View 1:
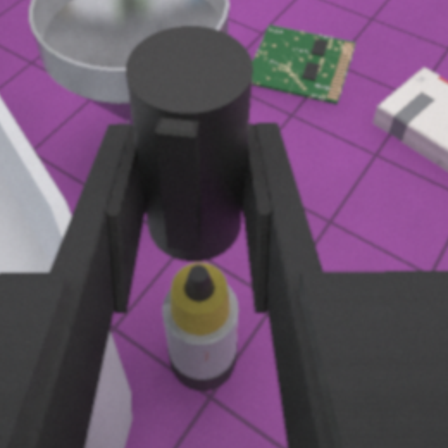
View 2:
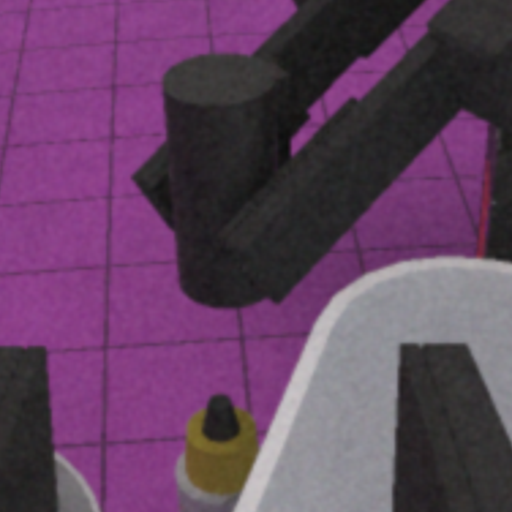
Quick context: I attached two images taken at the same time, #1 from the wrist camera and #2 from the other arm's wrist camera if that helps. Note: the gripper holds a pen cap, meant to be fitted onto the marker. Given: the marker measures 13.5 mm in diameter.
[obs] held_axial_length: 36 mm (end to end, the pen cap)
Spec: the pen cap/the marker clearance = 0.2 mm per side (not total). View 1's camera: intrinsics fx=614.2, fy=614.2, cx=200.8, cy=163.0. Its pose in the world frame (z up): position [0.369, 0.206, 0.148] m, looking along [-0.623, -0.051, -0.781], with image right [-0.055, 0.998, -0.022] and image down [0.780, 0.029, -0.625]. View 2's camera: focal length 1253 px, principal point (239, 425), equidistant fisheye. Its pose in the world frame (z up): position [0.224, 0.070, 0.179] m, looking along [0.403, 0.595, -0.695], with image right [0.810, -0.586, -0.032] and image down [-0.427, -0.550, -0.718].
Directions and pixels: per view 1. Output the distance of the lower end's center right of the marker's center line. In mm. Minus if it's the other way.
-0.2

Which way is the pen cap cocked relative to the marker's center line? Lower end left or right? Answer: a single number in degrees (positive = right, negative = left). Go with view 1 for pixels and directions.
-1

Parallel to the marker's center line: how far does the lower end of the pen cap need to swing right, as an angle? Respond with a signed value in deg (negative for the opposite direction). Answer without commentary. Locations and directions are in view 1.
1

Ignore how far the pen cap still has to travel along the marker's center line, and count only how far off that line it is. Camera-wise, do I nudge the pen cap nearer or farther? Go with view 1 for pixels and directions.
farther

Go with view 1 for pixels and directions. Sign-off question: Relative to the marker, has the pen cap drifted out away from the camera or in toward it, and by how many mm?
In toward the camera, 3.3 mm
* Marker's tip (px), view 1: (198, 273)
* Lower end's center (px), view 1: (194, 221)
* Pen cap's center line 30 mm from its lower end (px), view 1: (190, 98)
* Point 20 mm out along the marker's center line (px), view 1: (195, 219)
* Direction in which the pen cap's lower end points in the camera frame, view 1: [0.01, 0.62, 0.78]
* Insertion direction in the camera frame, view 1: [0.02, 0.62, 0.78]
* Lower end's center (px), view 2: (229, 278)
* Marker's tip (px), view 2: (219, 401)
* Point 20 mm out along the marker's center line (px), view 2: (214, 309)
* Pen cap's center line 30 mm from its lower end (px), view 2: (220, 112)
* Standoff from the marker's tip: 24.4 mm
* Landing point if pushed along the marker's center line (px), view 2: (235, 393)
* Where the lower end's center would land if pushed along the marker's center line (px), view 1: (198, 287)
